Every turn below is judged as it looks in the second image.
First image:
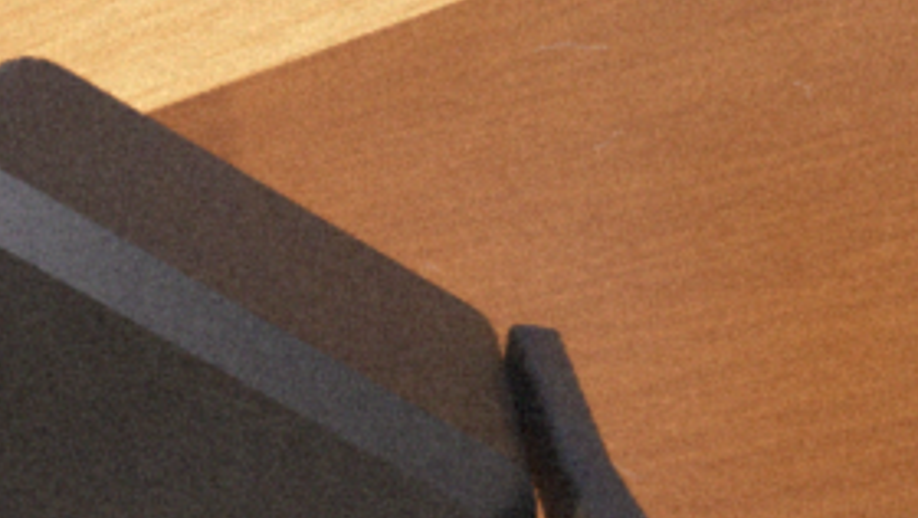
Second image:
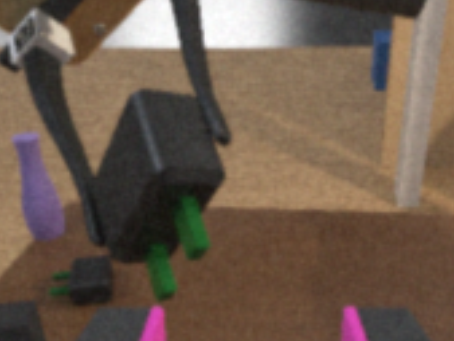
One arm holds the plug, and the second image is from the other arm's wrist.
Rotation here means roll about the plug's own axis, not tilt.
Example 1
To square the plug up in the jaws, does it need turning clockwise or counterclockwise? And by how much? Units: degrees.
Clockwise, 26°
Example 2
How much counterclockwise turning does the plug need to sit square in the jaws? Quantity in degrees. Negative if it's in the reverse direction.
-26
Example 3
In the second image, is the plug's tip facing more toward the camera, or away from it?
Toward
